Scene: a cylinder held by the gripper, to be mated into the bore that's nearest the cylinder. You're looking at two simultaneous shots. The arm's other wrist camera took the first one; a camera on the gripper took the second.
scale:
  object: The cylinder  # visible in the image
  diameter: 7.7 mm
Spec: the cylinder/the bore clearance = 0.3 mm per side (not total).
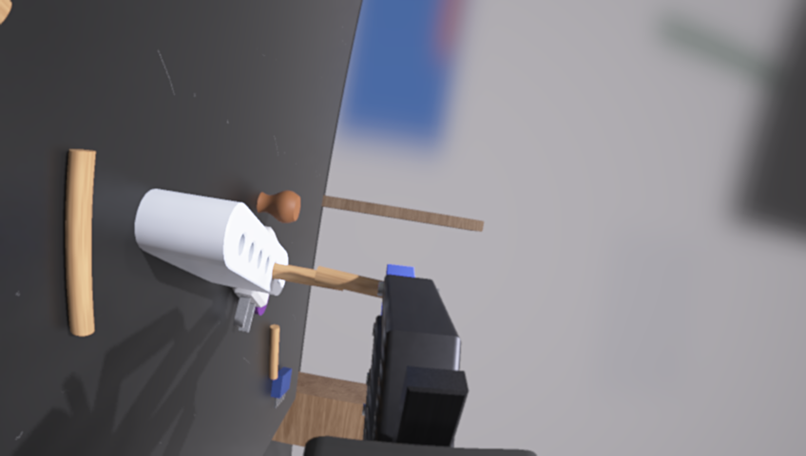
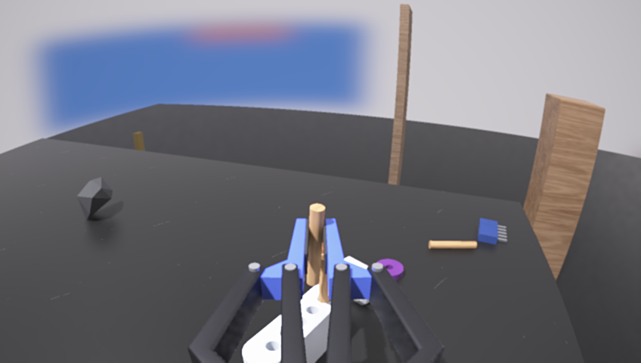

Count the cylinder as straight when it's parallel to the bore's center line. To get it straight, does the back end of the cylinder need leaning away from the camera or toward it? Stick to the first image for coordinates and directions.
Away from the camera

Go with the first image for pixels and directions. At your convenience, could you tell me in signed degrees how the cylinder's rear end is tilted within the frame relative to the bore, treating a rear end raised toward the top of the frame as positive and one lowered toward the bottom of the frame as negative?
-4°

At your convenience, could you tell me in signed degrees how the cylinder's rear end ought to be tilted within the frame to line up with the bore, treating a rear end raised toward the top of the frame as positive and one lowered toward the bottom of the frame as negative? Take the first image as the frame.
+4°

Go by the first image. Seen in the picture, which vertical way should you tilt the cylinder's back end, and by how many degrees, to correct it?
Up, 4°
